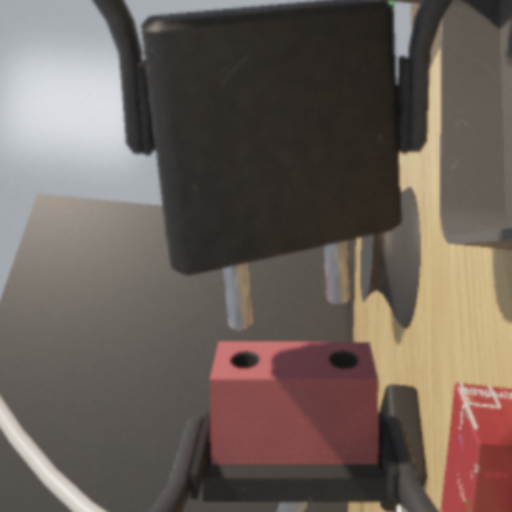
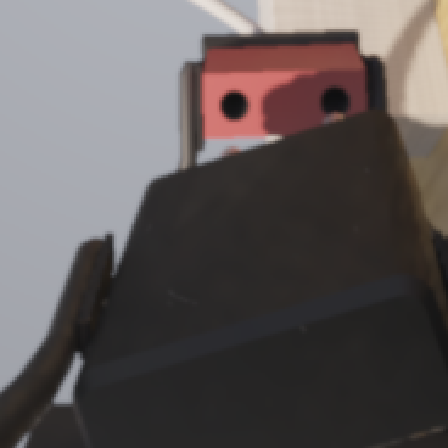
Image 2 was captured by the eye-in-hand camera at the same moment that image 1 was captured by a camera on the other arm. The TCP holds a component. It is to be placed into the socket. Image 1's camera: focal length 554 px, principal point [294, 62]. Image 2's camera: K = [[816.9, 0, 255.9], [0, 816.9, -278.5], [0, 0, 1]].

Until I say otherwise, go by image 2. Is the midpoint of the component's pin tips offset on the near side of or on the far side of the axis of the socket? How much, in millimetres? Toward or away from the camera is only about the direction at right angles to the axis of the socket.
Far side, 2 mm
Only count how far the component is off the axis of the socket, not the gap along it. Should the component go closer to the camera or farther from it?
Closer
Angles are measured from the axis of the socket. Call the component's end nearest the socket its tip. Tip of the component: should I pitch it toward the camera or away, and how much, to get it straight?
Away, 5°
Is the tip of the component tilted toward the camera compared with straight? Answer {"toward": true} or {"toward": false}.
{"toward": true}
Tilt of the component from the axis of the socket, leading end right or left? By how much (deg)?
Right, 4 degrees
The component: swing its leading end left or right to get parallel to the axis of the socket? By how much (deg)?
Left, 4 degrees
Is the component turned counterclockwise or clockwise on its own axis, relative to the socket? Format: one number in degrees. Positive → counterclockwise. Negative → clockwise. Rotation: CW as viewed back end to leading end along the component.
17
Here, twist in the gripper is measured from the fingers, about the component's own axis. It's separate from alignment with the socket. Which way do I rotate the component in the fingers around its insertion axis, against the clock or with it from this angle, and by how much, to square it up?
With the clock, 18°
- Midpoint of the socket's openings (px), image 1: [294, 359]
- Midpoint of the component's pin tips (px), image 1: [290, 311]
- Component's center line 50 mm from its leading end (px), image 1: [270, 46]
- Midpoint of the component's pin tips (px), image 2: [283, 141]
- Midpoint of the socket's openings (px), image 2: [284, 103]
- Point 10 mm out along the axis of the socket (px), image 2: [286, 123]
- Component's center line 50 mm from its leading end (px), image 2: [269, 359]
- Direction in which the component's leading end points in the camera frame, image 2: [0.07, 0.02, 1.00]
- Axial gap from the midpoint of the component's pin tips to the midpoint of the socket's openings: 11 mm
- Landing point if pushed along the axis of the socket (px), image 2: [281, 117]
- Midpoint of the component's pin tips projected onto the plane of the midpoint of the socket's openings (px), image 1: [290, 367]
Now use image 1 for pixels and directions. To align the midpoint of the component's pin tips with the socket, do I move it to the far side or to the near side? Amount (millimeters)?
Far side, 2 mm
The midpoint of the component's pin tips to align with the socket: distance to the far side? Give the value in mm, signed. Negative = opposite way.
2
